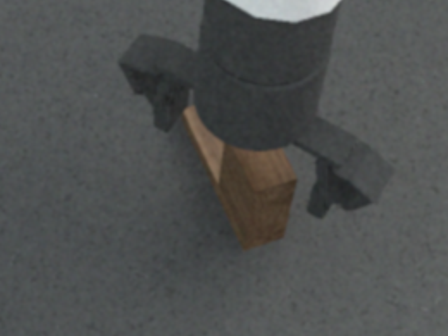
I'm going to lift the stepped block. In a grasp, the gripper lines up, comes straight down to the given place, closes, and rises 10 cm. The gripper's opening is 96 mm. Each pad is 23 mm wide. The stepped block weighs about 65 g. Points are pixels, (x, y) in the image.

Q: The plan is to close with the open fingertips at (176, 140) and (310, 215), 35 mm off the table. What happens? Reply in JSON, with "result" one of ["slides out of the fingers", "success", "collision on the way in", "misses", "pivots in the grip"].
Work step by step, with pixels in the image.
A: Way in: clear.
The fingers overlap it by 38 mm from their tips.
Width at the pads: 50 mm
Once gripped, the pads press on it head-on.
Weight: about 65 g
Center of mass: (247, 178), 10 mm horizontally from the middle of where it's gripped
The pads can hold that.
Answer: {"result": "success"}
